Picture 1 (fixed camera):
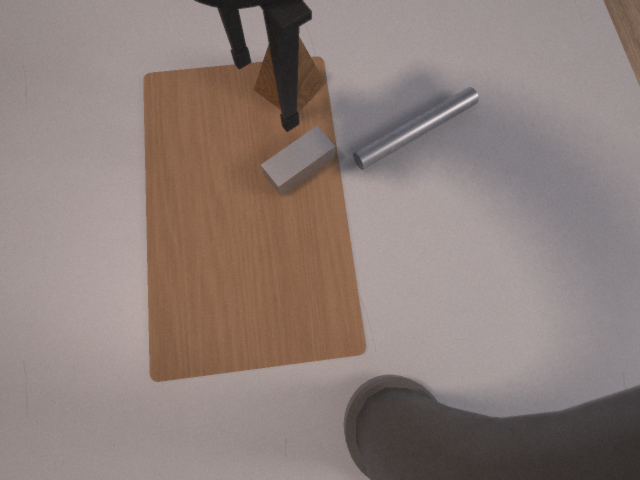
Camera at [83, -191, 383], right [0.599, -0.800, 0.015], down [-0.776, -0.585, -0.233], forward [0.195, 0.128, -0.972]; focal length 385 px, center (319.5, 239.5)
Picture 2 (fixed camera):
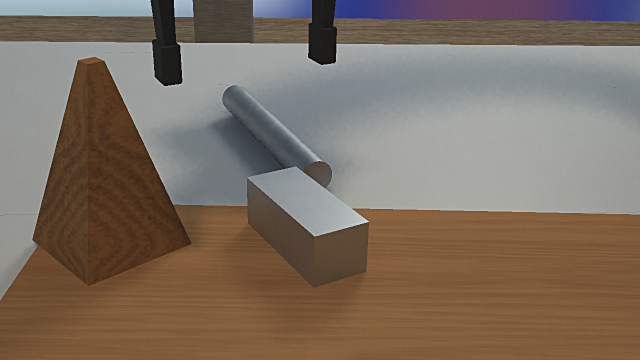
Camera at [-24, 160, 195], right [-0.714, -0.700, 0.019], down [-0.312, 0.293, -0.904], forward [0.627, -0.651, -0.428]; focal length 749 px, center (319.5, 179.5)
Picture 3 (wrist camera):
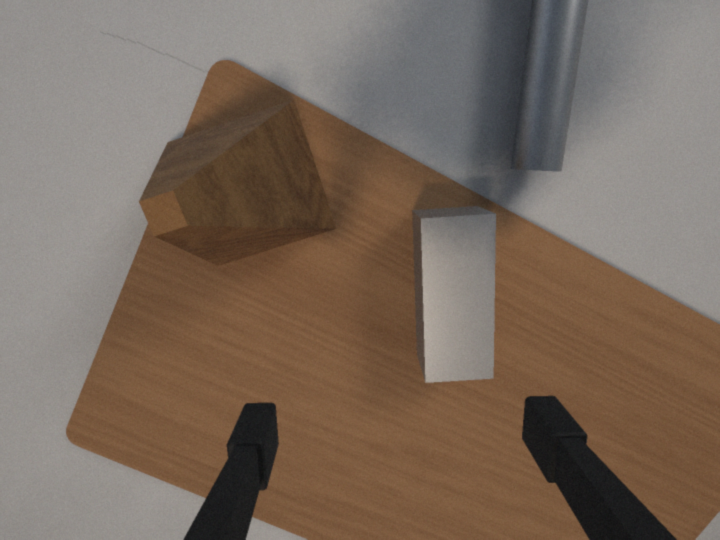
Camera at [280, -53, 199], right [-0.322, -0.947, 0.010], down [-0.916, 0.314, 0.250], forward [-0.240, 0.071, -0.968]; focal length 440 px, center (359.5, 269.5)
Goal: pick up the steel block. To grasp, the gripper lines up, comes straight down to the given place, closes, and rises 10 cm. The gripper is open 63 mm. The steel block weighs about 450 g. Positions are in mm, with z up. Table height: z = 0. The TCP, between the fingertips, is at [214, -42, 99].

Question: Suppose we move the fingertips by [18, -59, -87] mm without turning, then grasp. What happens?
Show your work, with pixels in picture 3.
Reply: Open fingertips: [426, 229] and [572, 226]
Their height above the table: 12 mm
Way in: a finger hits the steel block at [429, 220].
Answer: A finger hits the steel block on the way in.
